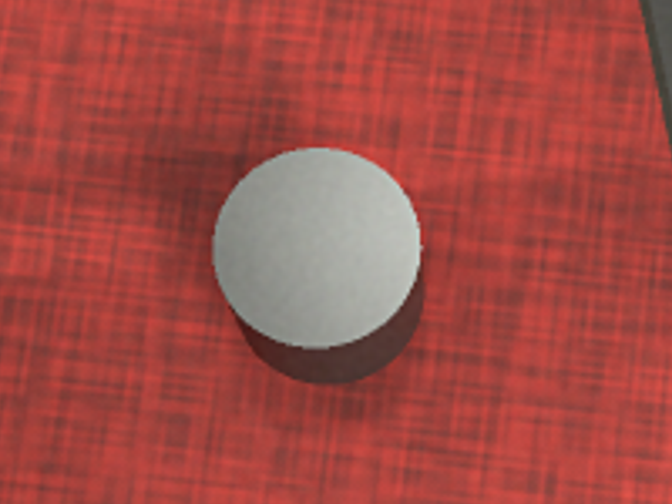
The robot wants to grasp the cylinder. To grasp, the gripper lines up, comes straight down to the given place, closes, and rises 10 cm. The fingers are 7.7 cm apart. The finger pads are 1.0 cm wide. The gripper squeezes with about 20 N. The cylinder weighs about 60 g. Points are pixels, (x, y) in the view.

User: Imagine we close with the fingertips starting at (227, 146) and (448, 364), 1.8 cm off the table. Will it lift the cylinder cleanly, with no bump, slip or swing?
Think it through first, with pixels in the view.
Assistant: Way in: clear.
The fingers overlap it by 1.8 cm from their tips.
Width at the pads: 4.7 cm
Once gripped, the pads press on it head-on.
Weight: about 60 g
Center of mass: (323, 270), 0.5 cm horizontally from the middle of where it's gripped
The pads can hold that.
Answer: Yes.
